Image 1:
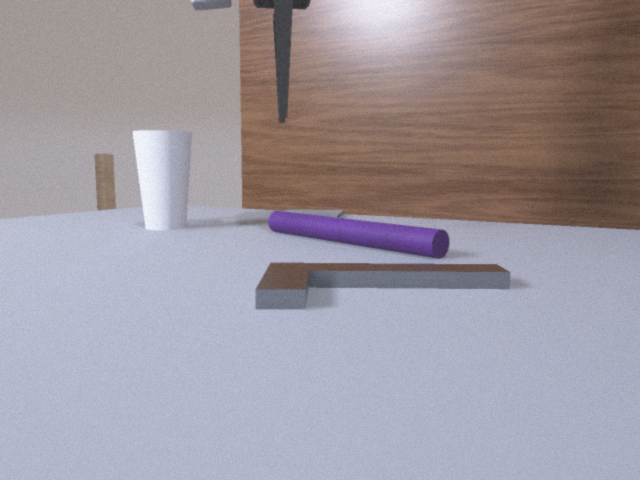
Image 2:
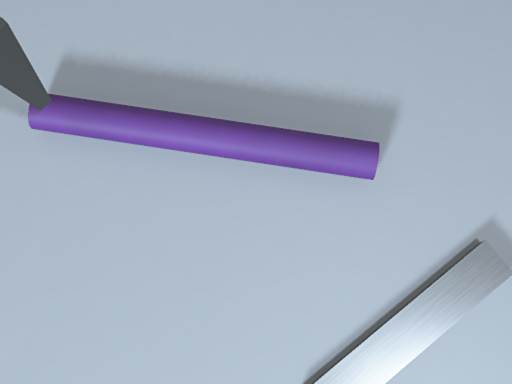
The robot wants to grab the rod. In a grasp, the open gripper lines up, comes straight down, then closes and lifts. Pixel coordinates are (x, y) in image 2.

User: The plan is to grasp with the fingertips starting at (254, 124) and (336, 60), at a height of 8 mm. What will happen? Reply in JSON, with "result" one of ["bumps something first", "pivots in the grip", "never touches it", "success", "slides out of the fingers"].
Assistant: {"result": "bumps something first"}
